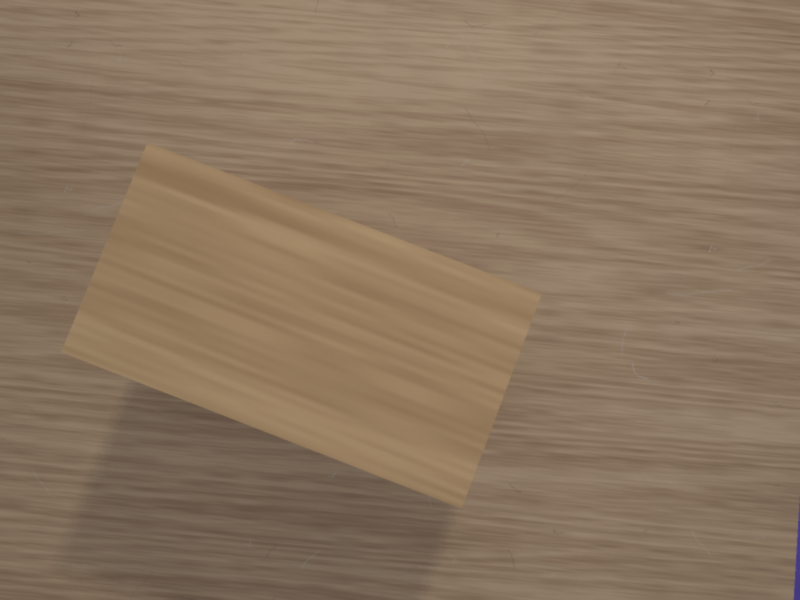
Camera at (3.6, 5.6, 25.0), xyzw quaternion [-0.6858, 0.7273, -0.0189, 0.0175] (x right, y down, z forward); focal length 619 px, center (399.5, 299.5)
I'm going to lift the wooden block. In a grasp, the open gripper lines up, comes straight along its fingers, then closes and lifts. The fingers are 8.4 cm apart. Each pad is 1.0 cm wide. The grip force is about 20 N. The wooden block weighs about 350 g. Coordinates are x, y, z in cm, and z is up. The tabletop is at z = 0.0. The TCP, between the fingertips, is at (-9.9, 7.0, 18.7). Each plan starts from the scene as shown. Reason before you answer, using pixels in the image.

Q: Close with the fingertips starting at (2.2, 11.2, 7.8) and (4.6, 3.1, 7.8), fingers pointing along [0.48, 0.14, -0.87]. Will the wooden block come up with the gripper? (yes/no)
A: Open fingertips: (200, 393) and (486, 288)
Their height above the table: 7.8 cm
Way in: a finger hits the wooden block at (504, 317).
Answer: no

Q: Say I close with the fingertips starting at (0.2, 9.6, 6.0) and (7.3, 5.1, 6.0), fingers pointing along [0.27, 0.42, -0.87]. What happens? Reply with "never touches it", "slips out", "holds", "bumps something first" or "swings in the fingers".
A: Open fingertips: (275, 450) and (408, 210)
Their height above the table: 6.0 cm
Way in: clear.
The fingers overlap it by 3.0 cm from their tips.
Width at the pads: 6.3 cm
Once gripped, the pads press on it about 5° from head-on.
Weight: about 350 g
Center of mass: (321, 324)
The pads can hold that.
Answer: holds

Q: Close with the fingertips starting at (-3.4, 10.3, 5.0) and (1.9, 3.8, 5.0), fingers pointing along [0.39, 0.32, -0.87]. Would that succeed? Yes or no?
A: Open fingertips: (264, 562) and (459, 381)
Their height above the table: 5.0 cm
Way in: a finger hits the wooden block at (492, 412).
Answer: No

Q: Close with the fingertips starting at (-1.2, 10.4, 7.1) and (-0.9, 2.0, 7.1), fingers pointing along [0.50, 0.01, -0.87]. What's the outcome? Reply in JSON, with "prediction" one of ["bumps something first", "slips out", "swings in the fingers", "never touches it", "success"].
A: Open fingertips: (241, 509) and (536, 483)
Their height above the table: 7.1 cm
Way in: clear.
The fingers overlap it by 1.1 cm from their tips.
They meet a corner or a slope.
That's too steep for friction to hold.
Answer: {"prediction": "slips out"}
